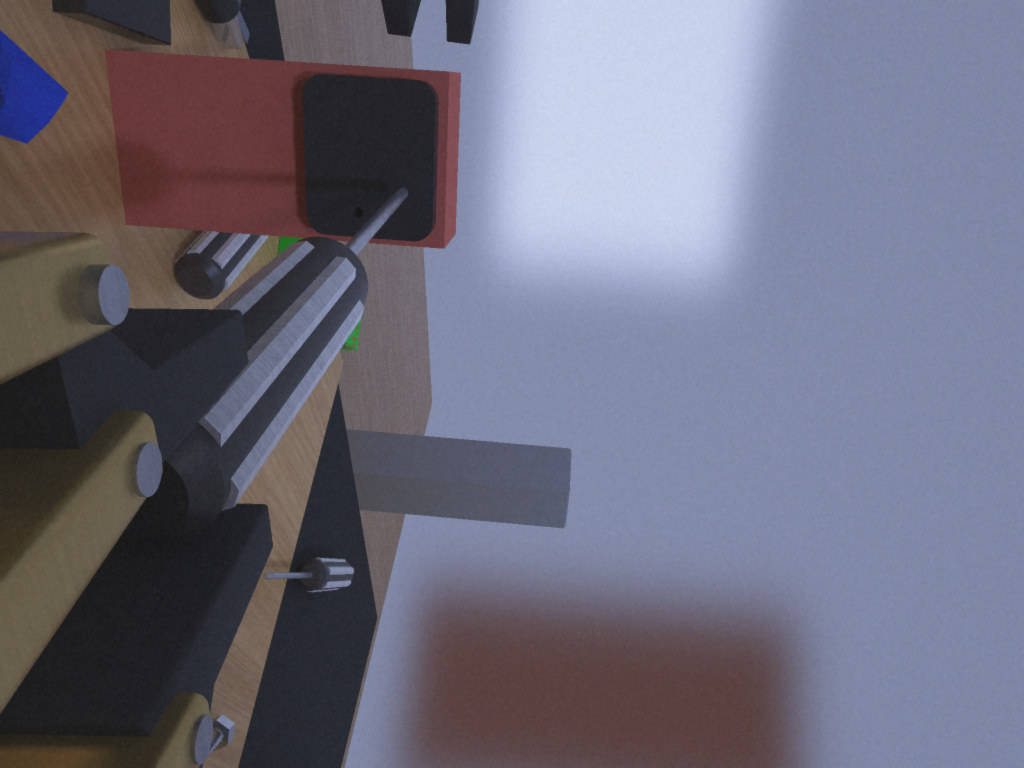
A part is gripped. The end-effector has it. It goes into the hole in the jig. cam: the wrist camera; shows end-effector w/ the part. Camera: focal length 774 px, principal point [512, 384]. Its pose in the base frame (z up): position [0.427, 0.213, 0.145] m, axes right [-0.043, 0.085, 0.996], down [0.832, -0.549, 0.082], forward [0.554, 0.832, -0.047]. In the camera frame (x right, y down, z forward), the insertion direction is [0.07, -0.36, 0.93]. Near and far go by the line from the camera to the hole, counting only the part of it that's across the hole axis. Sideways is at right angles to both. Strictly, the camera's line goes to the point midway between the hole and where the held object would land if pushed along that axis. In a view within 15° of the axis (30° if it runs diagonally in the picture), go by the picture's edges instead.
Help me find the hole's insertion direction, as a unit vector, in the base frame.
[0.21, 0.98, 0.00]
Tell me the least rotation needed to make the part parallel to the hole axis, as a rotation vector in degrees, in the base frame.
[0, 0, -5]
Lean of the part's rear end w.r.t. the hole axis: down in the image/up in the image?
down
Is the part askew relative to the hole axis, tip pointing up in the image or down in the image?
up
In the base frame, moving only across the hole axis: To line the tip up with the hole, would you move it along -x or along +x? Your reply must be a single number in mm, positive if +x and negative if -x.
8.3
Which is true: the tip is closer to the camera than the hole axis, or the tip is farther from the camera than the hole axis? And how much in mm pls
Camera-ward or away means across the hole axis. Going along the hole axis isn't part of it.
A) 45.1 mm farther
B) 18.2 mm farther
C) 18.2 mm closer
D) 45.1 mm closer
C
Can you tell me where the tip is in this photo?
[402, 192]
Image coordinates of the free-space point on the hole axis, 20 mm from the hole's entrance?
[340, 223]
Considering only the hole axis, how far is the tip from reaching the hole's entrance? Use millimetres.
9.0 mm
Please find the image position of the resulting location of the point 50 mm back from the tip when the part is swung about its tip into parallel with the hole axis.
[360, 219]
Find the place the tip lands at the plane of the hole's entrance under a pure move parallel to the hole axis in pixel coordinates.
[408, 188]
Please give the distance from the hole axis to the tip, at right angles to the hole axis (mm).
18.3 mm
